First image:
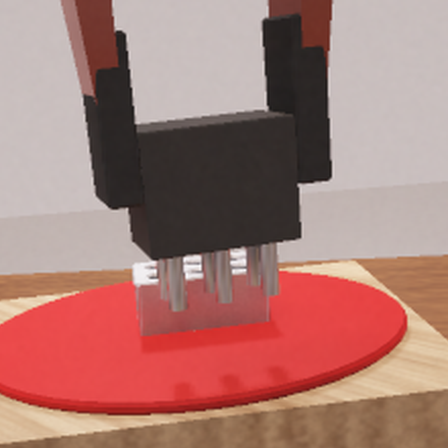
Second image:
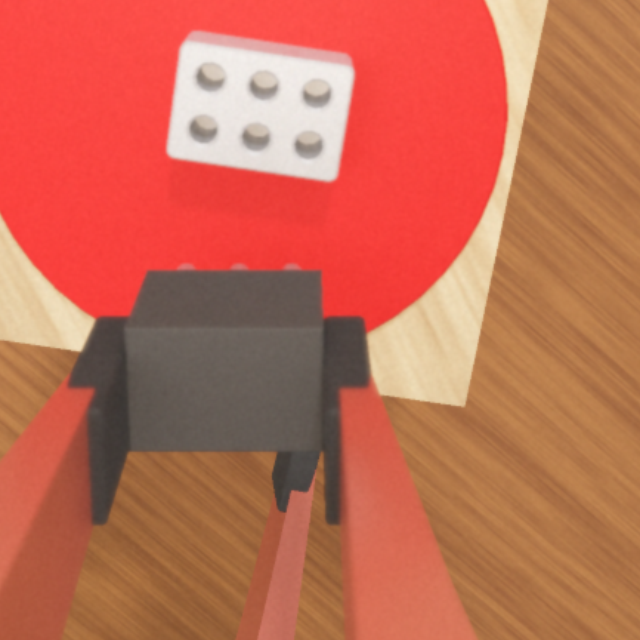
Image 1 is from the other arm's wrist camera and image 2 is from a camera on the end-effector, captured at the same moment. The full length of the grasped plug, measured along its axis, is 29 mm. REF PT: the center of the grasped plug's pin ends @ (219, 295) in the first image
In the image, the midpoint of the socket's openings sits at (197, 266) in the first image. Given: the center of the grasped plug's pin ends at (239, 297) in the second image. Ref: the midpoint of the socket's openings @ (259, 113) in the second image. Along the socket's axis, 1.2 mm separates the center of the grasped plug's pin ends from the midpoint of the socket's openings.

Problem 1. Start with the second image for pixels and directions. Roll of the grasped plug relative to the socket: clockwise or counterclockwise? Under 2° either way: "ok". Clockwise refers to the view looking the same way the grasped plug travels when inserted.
Counterclockwise
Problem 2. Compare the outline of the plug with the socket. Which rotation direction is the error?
Counterclockwise
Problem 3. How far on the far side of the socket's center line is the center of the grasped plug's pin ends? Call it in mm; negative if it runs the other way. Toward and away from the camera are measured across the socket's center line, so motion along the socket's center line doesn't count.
28.9
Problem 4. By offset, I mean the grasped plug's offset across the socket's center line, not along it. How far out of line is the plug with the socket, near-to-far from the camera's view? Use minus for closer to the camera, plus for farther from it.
+28.9 mm
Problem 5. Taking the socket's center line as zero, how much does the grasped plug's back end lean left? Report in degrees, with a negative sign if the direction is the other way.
0
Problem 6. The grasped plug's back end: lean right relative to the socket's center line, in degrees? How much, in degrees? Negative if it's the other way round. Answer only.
0
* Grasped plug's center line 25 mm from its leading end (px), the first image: (205, 147)
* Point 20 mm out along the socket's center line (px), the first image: (187, 165)
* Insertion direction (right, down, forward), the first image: [0.09, 0.94, 0.32]
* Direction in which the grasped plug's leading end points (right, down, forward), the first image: [0.09, 0.94, 0.32]
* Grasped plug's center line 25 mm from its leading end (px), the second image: (227, 375)
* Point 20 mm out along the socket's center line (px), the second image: (252, 149)
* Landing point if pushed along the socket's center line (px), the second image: (240, 294)
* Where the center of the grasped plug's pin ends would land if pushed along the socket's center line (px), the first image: (219, 302)
